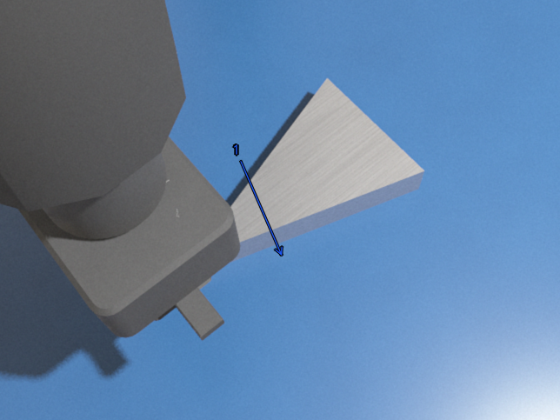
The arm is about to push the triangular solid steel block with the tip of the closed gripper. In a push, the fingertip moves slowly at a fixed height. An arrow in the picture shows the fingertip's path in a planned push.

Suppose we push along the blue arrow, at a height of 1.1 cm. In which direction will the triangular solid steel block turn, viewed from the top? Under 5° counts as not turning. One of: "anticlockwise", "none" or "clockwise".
anticlockwise
